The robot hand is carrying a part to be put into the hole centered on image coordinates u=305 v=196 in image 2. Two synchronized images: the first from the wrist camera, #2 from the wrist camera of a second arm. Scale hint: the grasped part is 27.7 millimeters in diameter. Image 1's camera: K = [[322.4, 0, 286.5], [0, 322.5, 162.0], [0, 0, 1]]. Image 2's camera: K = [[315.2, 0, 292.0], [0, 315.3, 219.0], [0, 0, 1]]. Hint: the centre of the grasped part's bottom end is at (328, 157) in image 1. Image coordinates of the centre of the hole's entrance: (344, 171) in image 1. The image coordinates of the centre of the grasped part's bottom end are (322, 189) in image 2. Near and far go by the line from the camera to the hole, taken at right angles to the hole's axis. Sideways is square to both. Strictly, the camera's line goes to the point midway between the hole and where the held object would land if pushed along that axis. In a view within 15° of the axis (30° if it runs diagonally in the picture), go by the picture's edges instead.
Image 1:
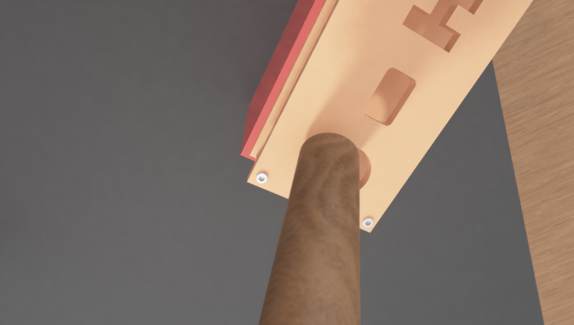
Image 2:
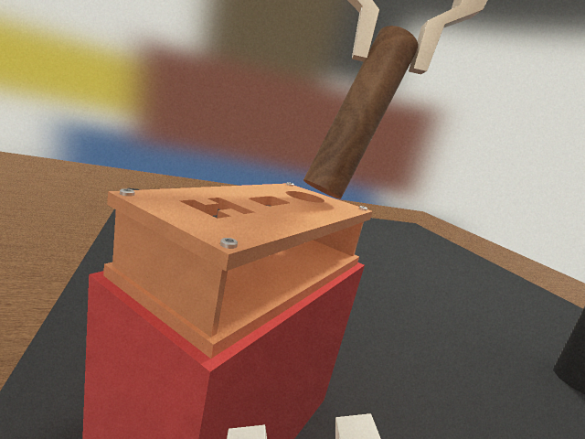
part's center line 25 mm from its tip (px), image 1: (324, 195)
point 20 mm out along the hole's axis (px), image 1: (354, 190)
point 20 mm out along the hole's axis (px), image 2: (311, 168)
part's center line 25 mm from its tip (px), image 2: (339, 155)
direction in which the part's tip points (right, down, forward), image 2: [-0.46, 0.89, 0.01]
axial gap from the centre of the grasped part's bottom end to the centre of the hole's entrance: 9.4 mm
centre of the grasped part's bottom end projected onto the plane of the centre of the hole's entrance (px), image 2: (318, 203)
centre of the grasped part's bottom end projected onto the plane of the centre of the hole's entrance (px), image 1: (325, 150)
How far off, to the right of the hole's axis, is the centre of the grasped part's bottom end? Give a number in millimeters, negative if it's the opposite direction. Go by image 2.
10.0
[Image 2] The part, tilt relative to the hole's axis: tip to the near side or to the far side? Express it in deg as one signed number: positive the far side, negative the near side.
-16
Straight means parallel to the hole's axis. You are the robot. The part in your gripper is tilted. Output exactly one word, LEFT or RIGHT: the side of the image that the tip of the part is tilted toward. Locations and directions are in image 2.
LEFT
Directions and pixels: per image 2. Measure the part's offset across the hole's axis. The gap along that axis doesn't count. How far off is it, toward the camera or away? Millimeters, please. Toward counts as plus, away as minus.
+11.7 mm
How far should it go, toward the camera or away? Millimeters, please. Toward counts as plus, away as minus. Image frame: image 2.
-11.7 mm
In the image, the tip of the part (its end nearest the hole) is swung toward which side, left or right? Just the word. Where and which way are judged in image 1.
right
